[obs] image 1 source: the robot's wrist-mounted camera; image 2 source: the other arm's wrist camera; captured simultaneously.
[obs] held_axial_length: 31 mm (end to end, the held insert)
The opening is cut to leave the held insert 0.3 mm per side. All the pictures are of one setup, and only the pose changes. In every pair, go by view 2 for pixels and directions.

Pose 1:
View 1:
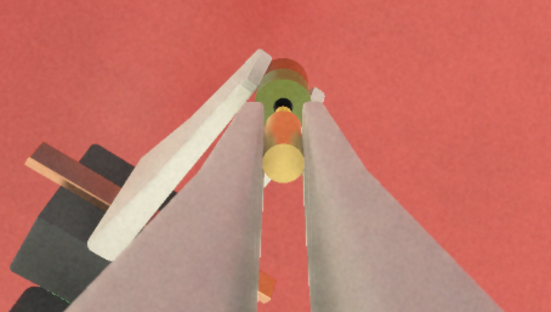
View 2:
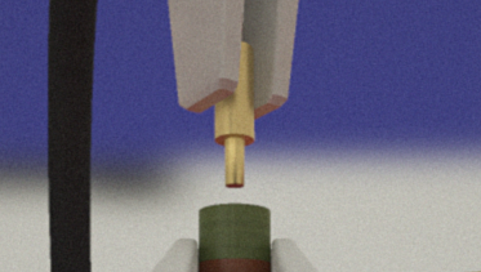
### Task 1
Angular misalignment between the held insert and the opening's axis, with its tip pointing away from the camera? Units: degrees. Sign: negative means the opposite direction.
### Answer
0

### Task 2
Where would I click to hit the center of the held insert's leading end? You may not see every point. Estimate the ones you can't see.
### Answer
(234, 186)

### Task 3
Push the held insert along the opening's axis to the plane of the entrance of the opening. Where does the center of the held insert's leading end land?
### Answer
(234, 211)

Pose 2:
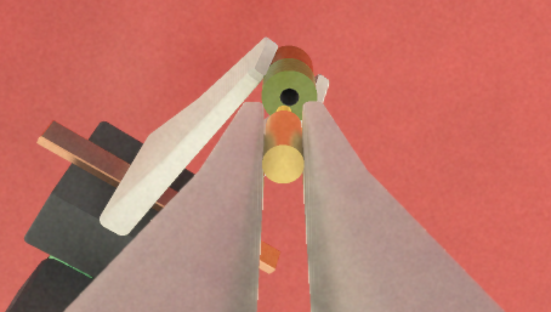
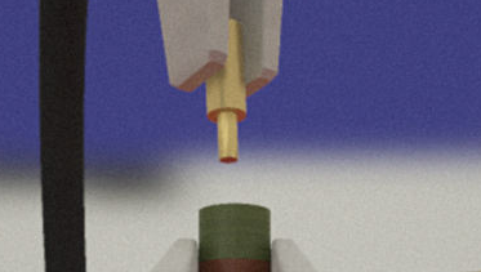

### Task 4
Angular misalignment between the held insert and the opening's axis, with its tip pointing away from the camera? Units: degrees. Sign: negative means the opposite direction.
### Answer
-2

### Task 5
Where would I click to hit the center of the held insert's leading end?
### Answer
(228, 160)

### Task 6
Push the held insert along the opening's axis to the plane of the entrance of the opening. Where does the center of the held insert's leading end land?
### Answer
(228, 211)

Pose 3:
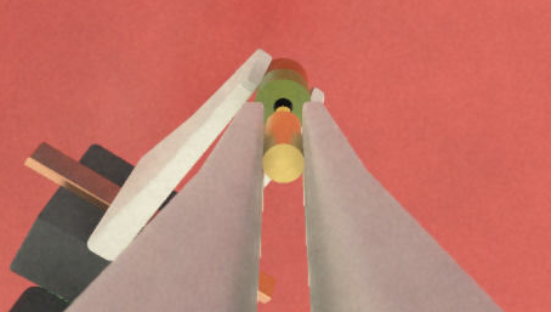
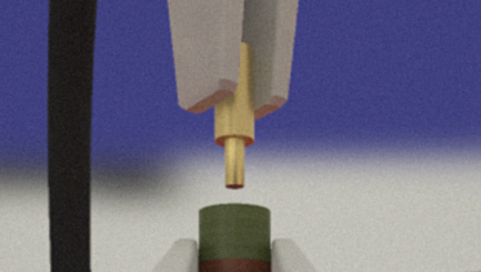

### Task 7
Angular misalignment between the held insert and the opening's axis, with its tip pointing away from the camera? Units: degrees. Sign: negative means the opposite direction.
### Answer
0

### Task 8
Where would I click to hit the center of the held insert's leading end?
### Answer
(234, 186)

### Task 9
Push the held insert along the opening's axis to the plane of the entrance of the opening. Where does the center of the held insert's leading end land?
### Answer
(234, 211)
